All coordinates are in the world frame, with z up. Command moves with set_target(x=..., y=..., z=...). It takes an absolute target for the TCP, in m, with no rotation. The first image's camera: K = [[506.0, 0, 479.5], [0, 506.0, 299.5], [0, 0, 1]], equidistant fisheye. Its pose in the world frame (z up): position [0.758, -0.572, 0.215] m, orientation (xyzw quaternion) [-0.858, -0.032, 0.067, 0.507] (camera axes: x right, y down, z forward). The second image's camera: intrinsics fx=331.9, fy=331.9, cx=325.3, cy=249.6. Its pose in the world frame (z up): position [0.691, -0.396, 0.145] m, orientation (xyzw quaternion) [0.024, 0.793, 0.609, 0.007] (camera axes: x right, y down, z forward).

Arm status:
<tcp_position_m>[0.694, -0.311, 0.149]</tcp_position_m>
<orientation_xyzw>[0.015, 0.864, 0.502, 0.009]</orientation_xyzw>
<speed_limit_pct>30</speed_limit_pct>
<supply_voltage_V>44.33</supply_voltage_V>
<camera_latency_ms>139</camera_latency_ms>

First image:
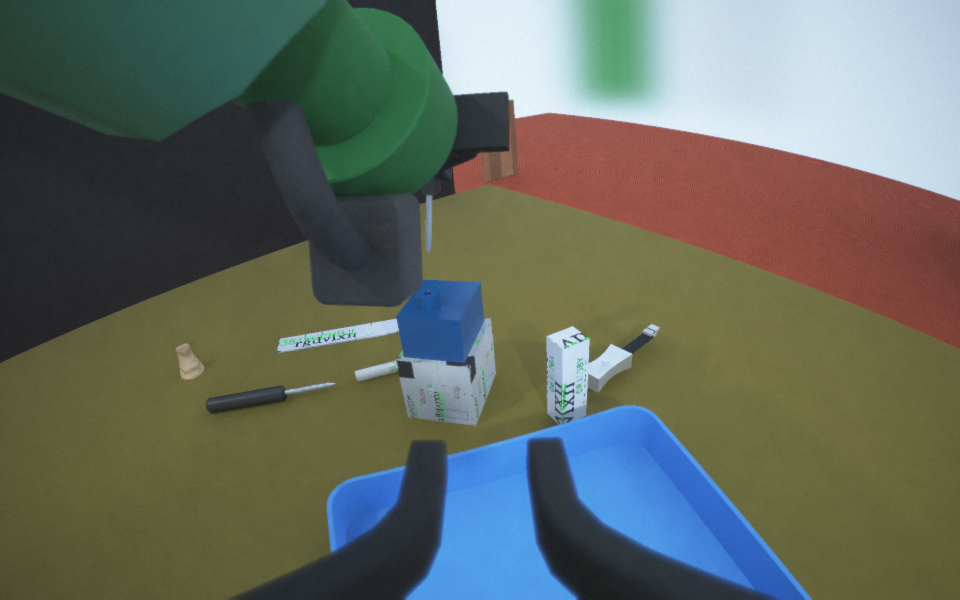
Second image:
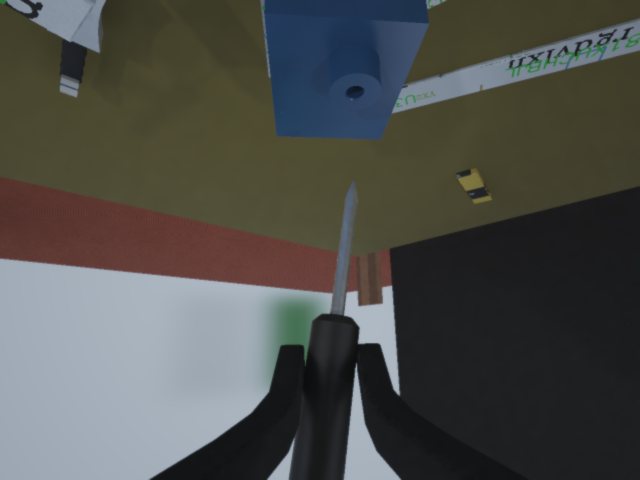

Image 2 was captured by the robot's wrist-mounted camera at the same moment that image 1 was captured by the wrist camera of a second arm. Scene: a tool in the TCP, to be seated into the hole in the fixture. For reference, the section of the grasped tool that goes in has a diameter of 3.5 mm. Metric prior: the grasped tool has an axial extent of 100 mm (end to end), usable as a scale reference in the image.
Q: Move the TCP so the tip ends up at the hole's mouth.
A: set_target(x=0.693, y=-0.323, z=0.130)

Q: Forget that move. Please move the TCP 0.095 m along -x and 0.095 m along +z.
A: set_target(x=0.599, y=-0.311, z=0.244)
